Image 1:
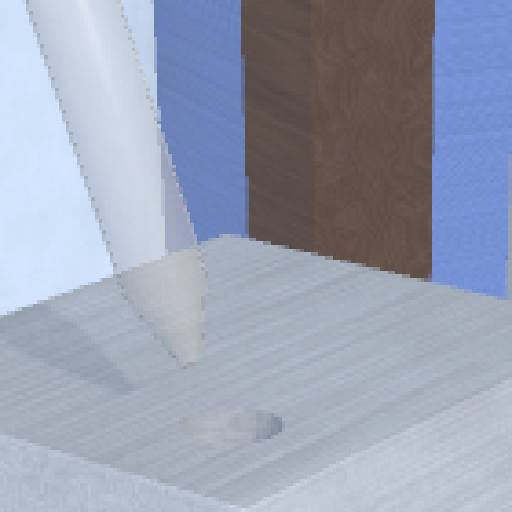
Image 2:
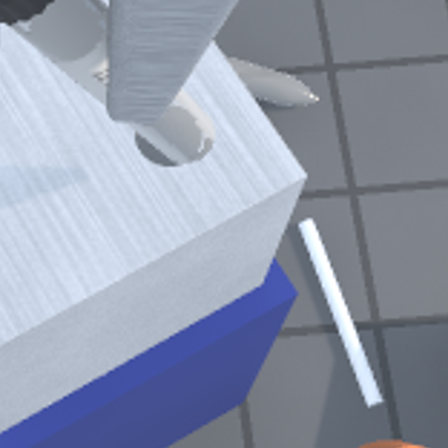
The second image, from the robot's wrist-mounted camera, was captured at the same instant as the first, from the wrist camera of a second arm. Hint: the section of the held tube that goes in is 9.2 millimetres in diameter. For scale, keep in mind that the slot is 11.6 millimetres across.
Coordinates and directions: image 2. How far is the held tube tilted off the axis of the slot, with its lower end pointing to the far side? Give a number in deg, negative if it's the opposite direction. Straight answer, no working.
15
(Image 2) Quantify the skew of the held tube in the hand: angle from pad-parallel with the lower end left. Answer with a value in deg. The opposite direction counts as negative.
-17
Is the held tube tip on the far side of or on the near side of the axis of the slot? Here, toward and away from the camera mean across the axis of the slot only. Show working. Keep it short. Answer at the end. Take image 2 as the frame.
Image 2: lower end at [197, 145], slot at [168, 135]
Image 1: lower end at [190, 364], slot at [231, 425]
Let g be the gap along the axis, d the offset away from image 2's camera, and s the offset to the right in image 2
s ≈ 5.1 mm
In image 2 it looks -0.9 mm out along the axis: 0.41 g + 0.91 d - 0.02 s = -0.9
In image 1 it looks 6.4 mm out along the axis: 0.94 g + 0.05 d - 0.35 s = 6.4
Solving: g = 9.0 mm, d = -4.9 mm
Answer: Near side
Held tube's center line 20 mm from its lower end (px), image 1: [128, 172]
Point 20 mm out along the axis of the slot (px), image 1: [225, 243]
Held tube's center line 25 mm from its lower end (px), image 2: [161, 111]
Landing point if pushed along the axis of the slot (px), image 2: [193, 166]
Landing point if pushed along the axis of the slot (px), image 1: [194, 444]
